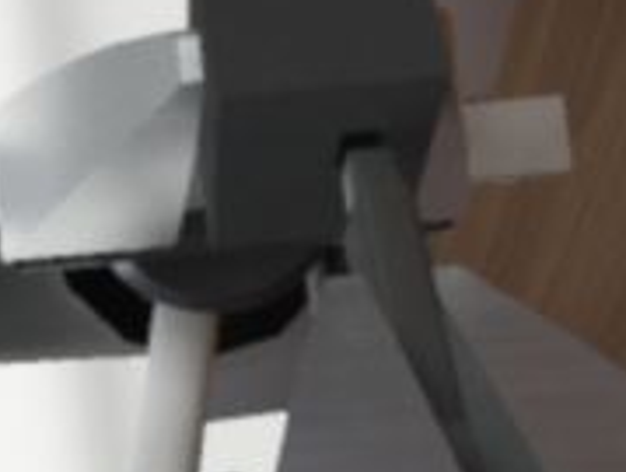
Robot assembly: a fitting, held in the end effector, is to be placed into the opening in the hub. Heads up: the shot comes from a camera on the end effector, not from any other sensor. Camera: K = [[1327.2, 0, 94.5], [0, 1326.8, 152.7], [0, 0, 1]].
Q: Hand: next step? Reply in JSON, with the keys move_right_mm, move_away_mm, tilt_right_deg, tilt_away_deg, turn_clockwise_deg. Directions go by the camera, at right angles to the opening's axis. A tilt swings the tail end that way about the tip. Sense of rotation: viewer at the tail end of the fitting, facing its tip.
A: {"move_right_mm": -0.1, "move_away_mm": 0.1, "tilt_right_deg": 0, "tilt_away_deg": 0, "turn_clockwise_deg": 0}

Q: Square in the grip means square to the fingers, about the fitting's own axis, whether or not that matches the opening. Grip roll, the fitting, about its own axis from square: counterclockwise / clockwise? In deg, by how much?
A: 0°

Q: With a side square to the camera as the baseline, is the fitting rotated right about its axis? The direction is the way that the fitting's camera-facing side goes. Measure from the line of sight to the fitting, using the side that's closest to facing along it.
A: yes
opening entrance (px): (363, 148)
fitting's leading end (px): (366, 163)
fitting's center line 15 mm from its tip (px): (398, 313)
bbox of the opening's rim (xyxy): [333, 128, 393, 168]
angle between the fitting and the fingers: 31°
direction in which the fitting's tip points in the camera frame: [-0.07, -0.84, 0.53]
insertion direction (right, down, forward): [-0.07, -0.84, 0.53]
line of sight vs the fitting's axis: 60°
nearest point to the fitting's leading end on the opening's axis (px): (366, 164)
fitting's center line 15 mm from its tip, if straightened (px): (398, 313)
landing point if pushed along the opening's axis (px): (363, 148)
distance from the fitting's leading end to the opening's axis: 0.1 mm
